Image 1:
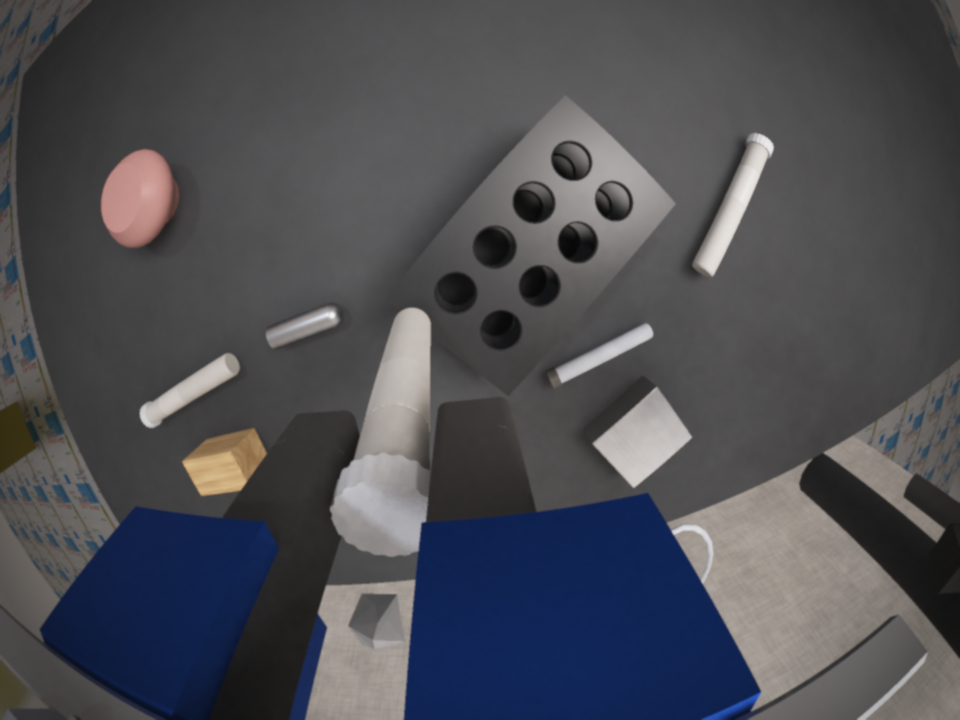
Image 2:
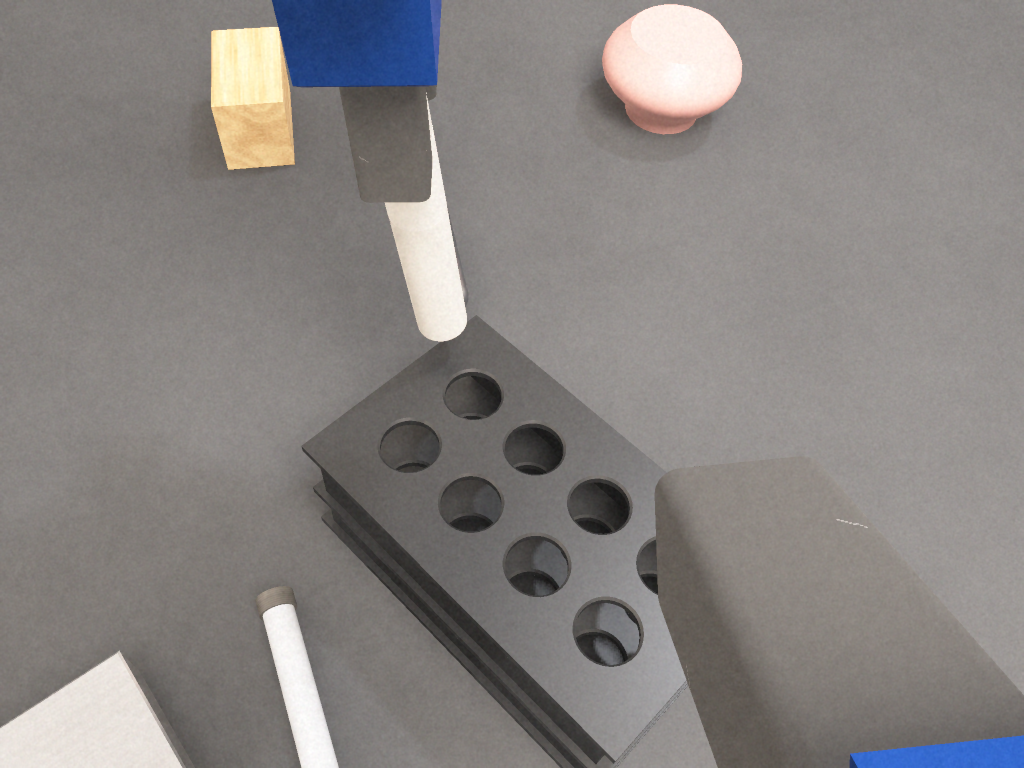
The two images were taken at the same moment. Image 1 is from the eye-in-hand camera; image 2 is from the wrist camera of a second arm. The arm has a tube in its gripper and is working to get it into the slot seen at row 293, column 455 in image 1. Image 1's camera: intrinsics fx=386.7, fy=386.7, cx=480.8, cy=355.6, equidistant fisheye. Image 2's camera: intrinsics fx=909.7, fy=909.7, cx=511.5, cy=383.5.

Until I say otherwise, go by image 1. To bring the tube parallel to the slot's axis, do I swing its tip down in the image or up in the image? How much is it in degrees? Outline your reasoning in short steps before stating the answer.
Tip at (412, 325)
50 mm back along its center line: (402, 387)
If it were straight, that would be at (386, 367)
The difference has a component of 20.5 px down in the image
At about 3.83 px/mm, that's 20.5 / 3.83 = 5.4 mm
Its rear end leans asin(5.4 / 50) = 6° that way, so its tip points up in the image
Answer: Down, 6°

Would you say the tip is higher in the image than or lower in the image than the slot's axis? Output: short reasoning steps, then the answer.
Tip at (412, 325), slot at (455, 293)
Gap along the axis ≈ 9.9 mm
Pushed straight in, it lands at (415, 319)
Its miss has a component of 26.0 px down in the image
Scale that way ≈ 2.53 px/mm
Offset = 26.0 / 2.53 = 10.3 mm
Answer: Lower

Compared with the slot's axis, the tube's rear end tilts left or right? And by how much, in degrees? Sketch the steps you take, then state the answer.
Tip at (412, 325)
50 mm back along its center line: (402, 387)
If it were straight, that would be at (386, 367)
The difference has a component of 14.5 px right
At about 3.95 px/mm, that's 14.5 / 3.95 = 3.7 mm
Its rear end leans asin(3.7 / 50) = 4° that way, so its tip points left
Answer: Right, 4°

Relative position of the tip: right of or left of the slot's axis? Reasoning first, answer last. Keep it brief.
Tip at (412, 325), slot at (455, 293)
Gap along the axis ≈ 9.9 mm
Pushed straight in, it lands at (415, 319)
Its miss has a component of 41.0 px left
Scale that way ≈ 2.56 px/mm
Offset = 41.0 / 2.56 = 16.0 mm
Answer: Left
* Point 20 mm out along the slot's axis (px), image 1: (454, 300)
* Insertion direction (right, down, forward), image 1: [-0.04, -0.28, 0.96]
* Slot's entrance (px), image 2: (473, 393)
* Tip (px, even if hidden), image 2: (442, 322)
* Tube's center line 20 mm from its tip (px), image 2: (432, 278)
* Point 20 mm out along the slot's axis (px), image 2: (474, 351)
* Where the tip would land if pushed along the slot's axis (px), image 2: (443, 343)
